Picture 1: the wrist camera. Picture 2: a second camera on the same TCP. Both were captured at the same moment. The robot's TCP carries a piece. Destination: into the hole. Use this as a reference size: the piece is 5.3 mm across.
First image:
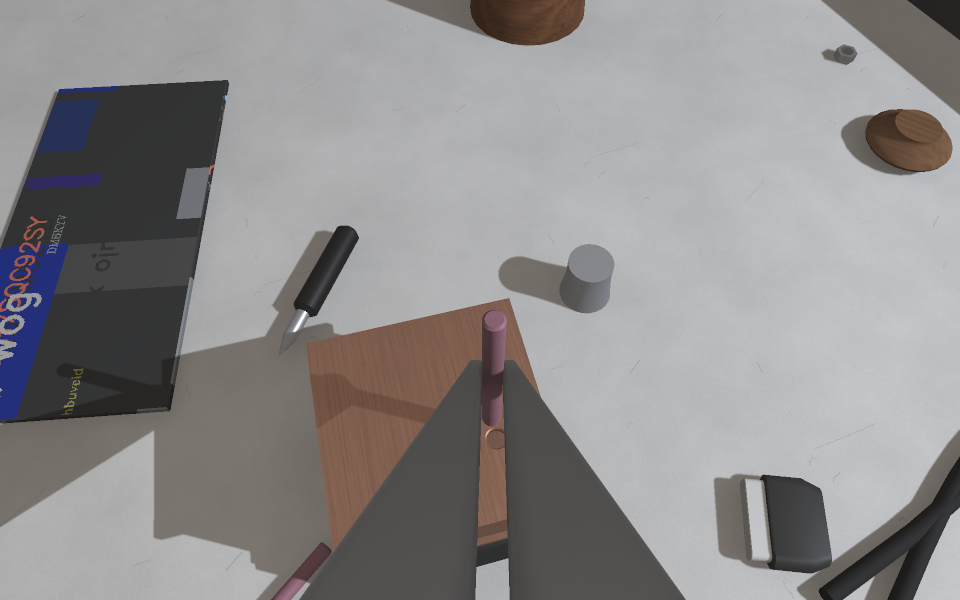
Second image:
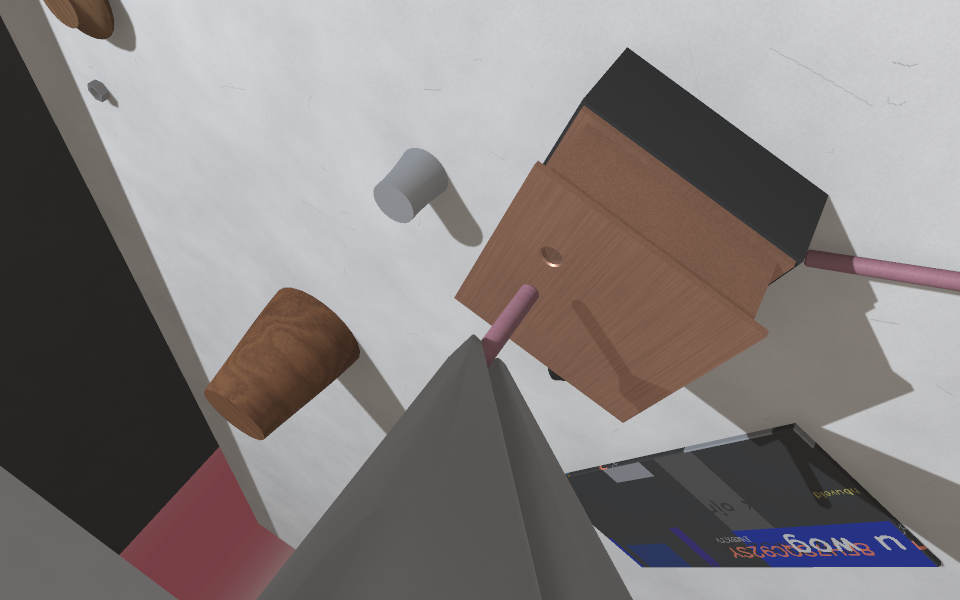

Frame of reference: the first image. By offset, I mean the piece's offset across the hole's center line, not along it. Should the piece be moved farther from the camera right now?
No

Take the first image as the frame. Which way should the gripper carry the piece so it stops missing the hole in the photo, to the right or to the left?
It should carry it to the right.

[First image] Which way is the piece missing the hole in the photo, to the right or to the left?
It's missing it to the left.

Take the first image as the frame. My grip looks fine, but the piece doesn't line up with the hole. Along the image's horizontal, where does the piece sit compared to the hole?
To the left of it.
